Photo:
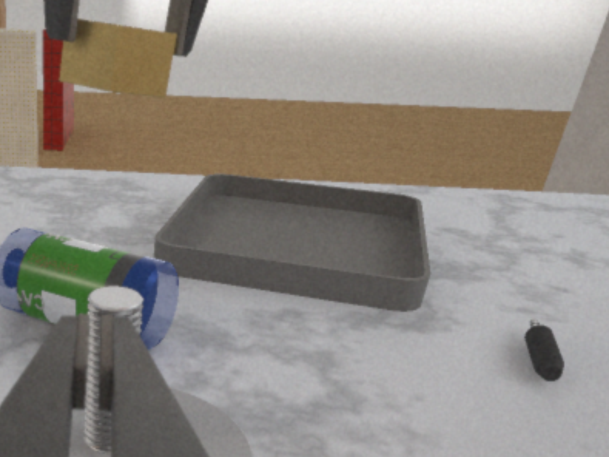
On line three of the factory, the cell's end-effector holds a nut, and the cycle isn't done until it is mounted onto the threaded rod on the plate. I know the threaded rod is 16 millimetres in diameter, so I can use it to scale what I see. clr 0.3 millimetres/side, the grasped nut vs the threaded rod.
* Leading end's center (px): [114, 87]
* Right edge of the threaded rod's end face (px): [141, 297]
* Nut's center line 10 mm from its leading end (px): [121, 42]
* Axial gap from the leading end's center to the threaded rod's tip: 54 mm
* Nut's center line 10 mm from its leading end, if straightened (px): [116, 42]
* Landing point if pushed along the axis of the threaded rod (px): [106, 291]

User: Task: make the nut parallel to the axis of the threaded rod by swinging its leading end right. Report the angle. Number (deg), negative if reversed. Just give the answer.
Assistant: +6

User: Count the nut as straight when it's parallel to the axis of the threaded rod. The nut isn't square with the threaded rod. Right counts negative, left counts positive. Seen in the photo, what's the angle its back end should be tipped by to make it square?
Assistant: 6°

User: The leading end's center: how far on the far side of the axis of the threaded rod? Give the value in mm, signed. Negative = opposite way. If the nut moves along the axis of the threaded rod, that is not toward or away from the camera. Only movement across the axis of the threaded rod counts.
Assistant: +4

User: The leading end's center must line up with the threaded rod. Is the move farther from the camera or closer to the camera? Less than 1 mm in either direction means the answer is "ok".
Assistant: Closer

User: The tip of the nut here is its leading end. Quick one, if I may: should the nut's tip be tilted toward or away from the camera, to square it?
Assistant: Away
